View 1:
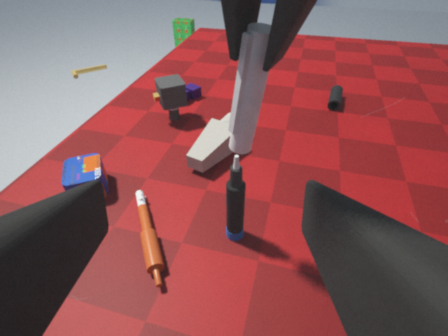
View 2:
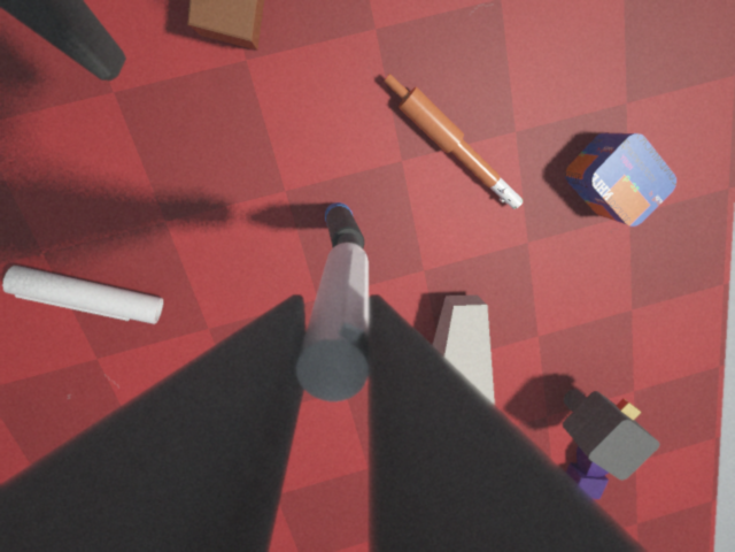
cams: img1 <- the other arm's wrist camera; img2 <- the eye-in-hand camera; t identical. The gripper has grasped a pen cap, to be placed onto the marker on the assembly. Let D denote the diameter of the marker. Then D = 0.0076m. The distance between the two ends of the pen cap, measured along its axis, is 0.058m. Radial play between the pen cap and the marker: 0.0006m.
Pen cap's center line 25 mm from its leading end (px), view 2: (342, 295)
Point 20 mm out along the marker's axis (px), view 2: (363, 283)
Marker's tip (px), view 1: (236, 156)
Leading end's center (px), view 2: (347, 262)
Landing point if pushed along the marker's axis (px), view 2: (344, 253)
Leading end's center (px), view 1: (240, 147)
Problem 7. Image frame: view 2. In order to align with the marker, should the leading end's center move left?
No
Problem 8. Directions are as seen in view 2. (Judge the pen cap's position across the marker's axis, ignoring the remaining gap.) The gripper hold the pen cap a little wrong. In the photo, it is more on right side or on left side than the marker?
Left side
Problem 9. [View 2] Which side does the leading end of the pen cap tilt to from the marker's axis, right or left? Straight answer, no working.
Right
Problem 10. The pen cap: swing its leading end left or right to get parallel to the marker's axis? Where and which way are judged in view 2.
Left
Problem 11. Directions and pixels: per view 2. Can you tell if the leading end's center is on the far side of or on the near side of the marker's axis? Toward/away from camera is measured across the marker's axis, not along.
Near side
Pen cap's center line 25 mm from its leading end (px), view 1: (248, 104)
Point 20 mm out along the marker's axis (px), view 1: (237, 124)
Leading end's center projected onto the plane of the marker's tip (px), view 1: (239, 160)
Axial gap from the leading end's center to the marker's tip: 8.5 mm
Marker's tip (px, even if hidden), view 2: (354, 260)
